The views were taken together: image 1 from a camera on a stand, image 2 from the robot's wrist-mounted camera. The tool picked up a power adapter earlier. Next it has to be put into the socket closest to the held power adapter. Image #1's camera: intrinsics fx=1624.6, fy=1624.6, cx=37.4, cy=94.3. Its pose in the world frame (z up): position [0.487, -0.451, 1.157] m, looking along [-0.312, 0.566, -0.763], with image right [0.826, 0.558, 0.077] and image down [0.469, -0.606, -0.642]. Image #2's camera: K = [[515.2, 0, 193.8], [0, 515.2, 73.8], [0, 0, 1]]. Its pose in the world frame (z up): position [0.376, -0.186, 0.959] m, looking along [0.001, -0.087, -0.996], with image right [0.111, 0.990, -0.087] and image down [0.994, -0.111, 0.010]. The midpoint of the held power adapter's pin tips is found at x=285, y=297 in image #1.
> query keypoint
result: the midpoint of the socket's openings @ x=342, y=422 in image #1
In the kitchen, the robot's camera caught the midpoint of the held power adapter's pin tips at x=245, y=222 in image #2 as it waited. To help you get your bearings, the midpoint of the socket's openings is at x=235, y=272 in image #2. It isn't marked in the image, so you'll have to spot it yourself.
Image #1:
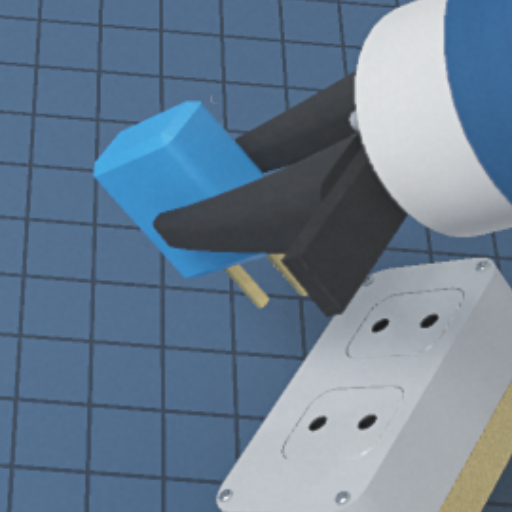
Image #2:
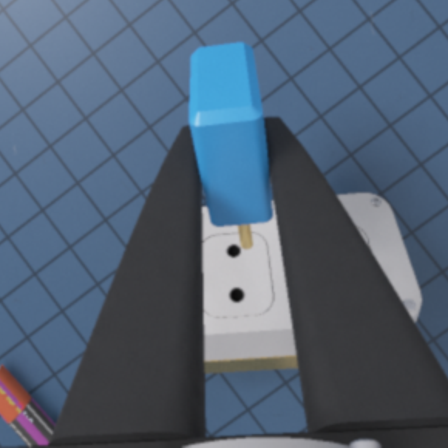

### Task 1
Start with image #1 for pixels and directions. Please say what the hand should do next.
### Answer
Swing the power adapter's tail end 5° right and 5° toward the camera, pivoting on its tip. Move the power adapter 7.8 mm left and 1.2 mm toward the camera. Then push it straight in.

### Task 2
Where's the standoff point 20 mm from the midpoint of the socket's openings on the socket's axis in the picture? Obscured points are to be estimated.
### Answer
x=304, y=371

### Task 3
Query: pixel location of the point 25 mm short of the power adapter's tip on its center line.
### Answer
x=228, y=233

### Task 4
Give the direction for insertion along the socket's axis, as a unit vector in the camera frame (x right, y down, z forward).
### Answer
[0.58, 0.77, 0.26]

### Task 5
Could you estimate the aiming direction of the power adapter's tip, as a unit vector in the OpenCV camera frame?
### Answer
[0.66, 0.74, 0.17]

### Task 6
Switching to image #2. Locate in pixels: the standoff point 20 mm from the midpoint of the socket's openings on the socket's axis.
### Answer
x=230, y=246

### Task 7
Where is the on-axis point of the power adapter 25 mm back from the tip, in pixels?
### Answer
x=237, y=171

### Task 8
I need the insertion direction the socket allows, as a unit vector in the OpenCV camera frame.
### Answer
[0.14, 0.75, 0.65]

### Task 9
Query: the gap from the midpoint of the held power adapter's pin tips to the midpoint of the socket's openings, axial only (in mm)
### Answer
41.4 mm

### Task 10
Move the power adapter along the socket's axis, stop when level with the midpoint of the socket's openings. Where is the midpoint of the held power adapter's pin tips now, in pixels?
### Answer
x=252, y=280

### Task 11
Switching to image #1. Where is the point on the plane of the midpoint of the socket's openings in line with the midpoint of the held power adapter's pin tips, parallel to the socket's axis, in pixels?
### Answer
x=363, y=405
